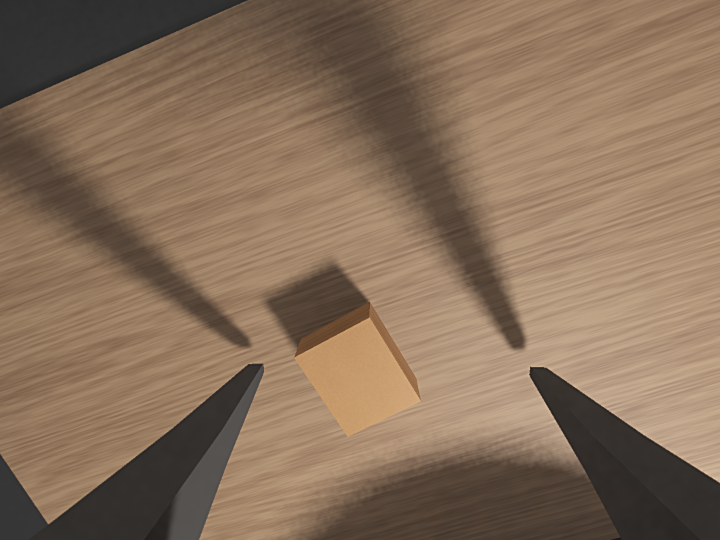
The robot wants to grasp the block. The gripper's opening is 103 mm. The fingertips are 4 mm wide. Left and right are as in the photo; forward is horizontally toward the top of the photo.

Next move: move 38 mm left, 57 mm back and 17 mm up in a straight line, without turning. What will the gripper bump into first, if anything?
Nothing
